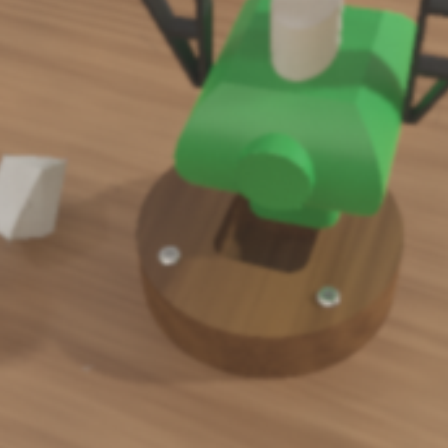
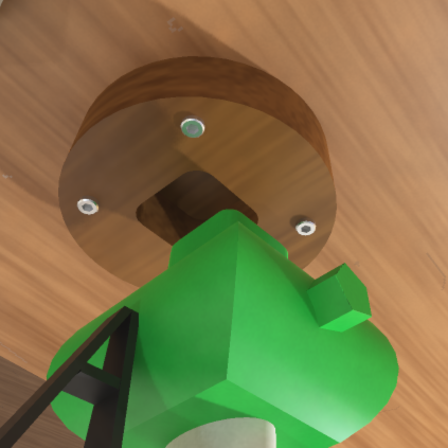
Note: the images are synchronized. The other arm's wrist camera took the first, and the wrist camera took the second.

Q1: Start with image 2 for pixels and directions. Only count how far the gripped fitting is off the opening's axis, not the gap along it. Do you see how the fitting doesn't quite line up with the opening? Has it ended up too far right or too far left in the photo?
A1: It's ended up too far right.
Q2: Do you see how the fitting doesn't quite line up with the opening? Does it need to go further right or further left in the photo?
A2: It needs to go further left.
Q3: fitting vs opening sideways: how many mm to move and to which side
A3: 9.2 mm, left
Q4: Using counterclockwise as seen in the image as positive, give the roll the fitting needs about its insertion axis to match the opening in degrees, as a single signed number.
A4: -2
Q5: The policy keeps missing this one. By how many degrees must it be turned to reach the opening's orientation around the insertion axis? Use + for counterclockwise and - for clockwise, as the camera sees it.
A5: -2°
